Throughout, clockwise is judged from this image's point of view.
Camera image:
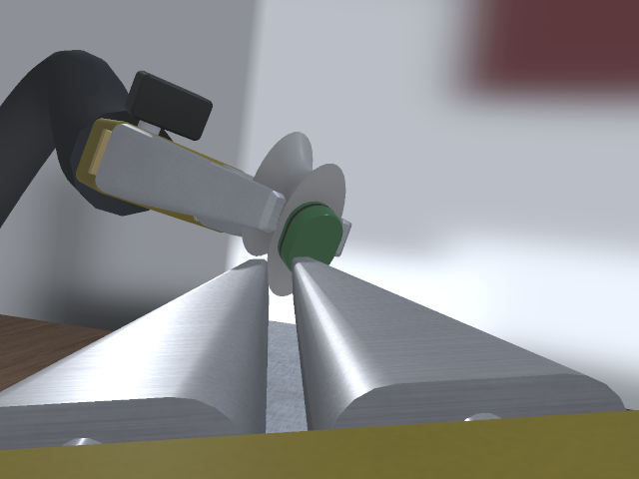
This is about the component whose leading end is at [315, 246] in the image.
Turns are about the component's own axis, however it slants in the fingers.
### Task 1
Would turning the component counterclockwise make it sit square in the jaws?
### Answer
no
